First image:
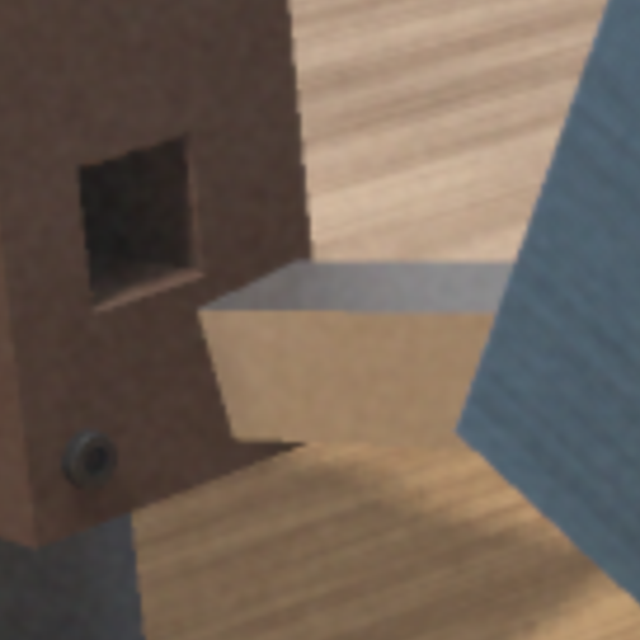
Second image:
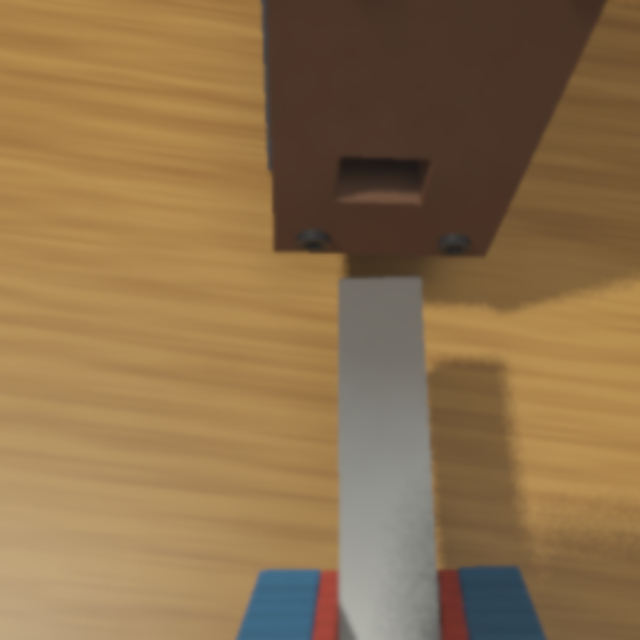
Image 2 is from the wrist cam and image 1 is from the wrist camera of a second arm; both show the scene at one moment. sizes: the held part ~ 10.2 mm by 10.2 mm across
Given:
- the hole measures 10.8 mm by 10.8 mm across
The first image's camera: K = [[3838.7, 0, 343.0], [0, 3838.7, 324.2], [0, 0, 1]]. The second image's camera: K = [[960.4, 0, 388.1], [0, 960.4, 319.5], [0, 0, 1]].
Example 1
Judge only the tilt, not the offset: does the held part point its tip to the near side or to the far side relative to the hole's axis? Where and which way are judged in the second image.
far side
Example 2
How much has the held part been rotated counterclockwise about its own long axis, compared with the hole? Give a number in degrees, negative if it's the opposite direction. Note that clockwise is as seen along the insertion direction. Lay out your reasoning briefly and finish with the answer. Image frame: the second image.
Across its tip, its midline runs from (344, 296) to (415, 294)
Matched to the hole, that would run from (344, 294) to (415, 295)
So it's rolled about 6° counterclockwise
Answer: +6
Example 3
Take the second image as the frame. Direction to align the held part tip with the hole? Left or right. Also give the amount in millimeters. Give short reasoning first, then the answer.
Tip at (379, 295), hole at (382, 181)
Gap along the axis ≈ 11.7 mm
Pushed straight in, it lands at (378, 212)
Its miss has a component of 3.8 px left
Scale that way ≈ 7.88 px/mm
Offset = 3.8 / 7.88 = 0.5 mm
Answer: 0.5 mm right
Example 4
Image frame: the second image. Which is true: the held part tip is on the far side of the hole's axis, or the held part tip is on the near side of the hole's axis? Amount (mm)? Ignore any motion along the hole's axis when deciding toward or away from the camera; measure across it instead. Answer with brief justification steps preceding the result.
The second image: tip at (379, 295), hole at (382, 181)
The first image: tip at (260, 349), hole at (141, 222)
Let g be the gap along the axis, d the offset away from the second image's camera, and s the offset to the right in the second image
s ≈ -0.5 mm
In the second image it looks 14.3 mm out along the axis: 0.88 g + 0.47 d = 14.3
In the first image it looks 7.6 mm across the axis (down is positive): 0.88 d - 0.47 s = 7.6
Solving: g = 11.8 mm, d = 8.4 mm
Answer: 8.4 mm to the far side
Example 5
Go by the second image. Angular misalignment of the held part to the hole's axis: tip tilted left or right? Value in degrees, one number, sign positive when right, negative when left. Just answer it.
-1
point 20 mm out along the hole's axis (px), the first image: (324, 257)
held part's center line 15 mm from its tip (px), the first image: (398, 353)
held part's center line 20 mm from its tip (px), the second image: (384, 443)
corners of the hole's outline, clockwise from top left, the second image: (340, 157), (431, 161), (420, 202), (336, 200)
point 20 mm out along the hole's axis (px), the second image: (384, 335)
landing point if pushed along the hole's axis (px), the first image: (156, 326)
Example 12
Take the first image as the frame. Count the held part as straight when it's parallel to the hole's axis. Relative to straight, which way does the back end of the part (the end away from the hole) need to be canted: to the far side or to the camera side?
Far side
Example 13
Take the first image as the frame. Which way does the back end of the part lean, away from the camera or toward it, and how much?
Toward the camera, 3 degrees.
